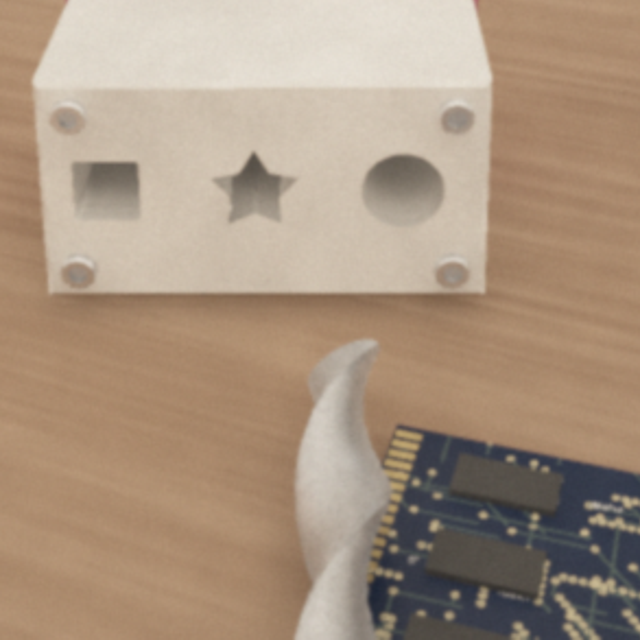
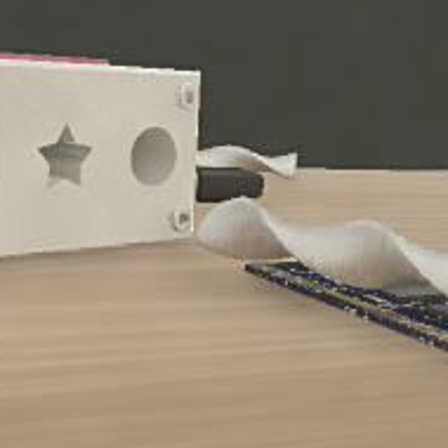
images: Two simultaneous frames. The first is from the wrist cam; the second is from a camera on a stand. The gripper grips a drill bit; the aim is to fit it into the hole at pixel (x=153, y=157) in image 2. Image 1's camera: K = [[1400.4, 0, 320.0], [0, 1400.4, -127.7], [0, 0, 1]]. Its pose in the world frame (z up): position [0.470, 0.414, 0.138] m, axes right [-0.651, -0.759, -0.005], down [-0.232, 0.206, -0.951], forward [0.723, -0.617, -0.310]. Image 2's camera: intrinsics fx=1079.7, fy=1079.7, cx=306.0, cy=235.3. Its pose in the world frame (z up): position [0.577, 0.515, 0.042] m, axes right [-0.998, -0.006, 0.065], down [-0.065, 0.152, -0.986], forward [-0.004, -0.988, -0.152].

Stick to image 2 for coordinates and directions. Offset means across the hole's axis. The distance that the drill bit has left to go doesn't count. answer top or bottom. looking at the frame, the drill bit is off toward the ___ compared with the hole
bottom

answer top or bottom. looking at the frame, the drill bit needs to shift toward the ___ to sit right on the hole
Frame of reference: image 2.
top

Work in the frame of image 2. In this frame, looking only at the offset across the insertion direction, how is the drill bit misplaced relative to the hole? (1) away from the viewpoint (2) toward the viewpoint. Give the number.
2

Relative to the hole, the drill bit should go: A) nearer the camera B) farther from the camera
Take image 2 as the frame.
B

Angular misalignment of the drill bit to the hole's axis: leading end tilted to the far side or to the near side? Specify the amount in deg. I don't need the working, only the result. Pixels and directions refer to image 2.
0 degrees
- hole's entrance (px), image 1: [403, 191]
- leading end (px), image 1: [343, 365]
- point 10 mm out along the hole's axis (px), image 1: [406, 225]
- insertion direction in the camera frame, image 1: [0.01, -0.31, 0.95]
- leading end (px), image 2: [214, 222]
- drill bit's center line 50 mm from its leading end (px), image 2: [420, 264]
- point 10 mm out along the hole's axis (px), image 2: [184, 161]
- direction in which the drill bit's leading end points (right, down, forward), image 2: [-0.74, -0.15, 0.65]
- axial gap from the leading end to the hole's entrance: 30 mm
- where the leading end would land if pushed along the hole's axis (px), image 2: [117, 203]
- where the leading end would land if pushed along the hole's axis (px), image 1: [341, 244]
